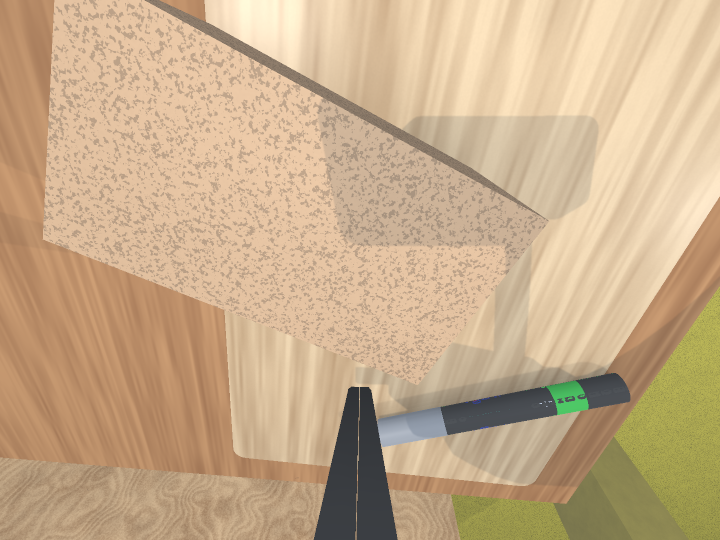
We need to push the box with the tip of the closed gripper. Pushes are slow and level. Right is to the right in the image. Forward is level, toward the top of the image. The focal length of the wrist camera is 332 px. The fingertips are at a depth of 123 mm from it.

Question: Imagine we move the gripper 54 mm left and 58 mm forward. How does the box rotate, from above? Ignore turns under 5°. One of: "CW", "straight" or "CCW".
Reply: CW

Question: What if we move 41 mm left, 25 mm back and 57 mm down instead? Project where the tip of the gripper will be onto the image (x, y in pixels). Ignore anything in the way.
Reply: (288, 341)

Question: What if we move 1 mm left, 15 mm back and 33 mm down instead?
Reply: (359, 358)

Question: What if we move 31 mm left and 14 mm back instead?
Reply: (281, 414)

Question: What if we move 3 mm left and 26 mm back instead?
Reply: (352, 436)

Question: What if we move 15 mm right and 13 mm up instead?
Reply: (403, 420)

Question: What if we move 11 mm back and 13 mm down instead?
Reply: (360, 385)

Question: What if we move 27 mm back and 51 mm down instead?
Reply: (361, 352)
